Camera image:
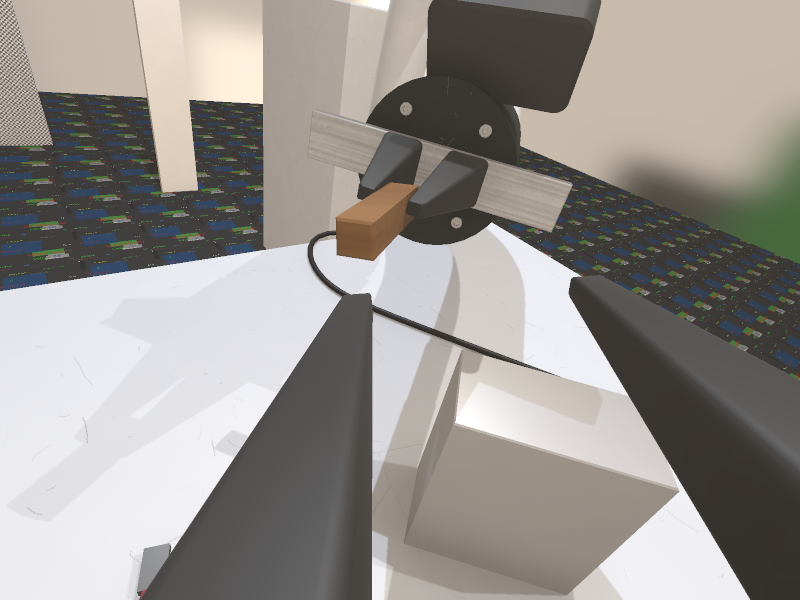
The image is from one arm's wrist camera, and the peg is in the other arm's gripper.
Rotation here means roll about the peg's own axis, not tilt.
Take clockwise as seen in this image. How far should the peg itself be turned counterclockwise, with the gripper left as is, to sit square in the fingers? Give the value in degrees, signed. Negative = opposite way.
-10
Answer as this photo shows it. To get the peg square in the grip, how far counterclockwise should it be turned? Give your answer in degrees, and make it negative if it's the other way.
-10
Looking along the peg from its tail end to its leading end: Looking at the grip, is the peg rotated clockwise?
yes
